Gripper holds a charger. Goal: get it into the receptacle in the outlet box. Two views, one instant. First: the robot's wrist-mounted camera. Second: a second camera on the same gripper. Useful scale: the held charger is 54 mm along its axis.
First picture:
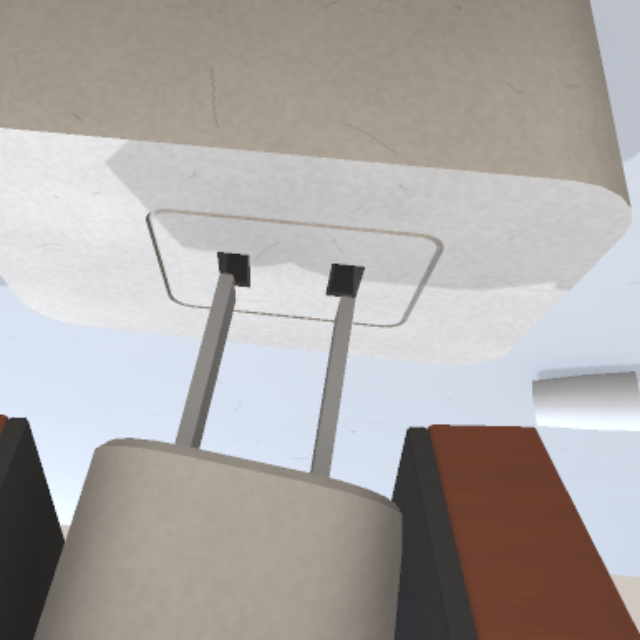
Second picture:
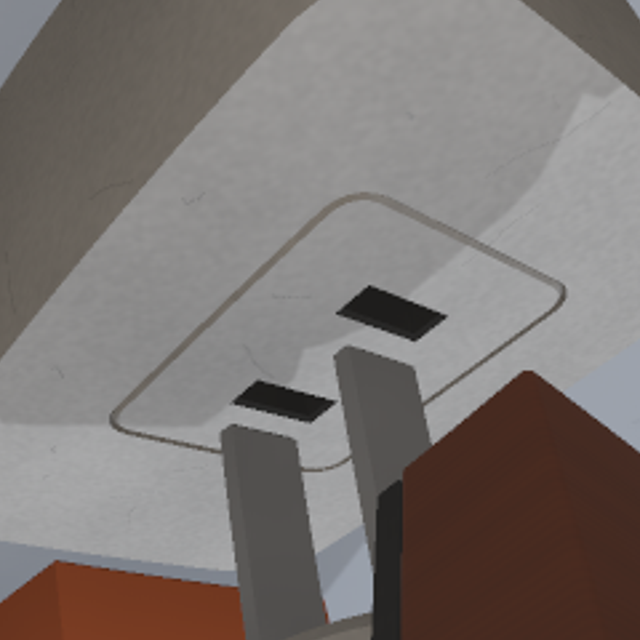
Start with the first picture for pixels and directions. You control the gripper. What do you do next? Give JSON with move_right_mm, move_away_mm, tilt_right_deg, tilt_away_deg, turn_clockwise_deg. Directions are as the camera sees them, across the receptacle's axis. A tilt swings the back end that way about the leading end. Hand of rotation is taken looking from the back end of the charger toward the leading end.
{"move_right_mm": 0.1, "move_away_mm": 3.5, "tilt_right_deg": 5, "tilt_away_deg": 0, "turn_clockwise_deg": 0}
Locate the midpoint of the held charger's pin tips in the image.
(286, 295)
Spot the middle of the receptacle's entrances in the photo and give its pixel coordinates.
(289, 276)
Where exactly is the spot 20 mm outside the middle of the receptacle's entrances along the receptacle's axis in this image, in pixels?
(270, 454)
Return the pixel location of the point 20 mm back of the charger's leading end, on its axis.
(246, 489)
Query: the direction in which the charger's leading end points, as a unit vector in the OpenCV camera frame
[0.20, -0.85, 0.48]
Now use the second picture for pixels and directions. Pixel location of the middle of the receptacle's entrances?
(336, 360)
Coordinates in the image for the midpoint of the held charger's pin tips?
(312, 396)
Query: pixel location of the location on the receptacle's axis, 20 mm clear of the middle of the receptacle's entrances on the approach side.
(402, 607)
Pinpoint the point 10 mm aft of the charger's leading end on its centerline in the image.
(334, 527)
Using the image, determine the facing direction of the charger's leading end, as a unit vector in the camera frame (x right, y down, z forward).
[-0.18, -0.85, 0.49]
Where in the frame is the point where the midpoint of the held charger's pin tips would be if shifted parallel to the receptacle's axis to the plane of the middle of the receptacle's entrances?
(301, 350)
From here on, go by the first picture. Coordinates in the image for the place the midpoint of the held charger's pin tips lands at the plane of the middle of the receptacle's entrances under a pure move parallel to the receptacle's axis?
(290, 262)
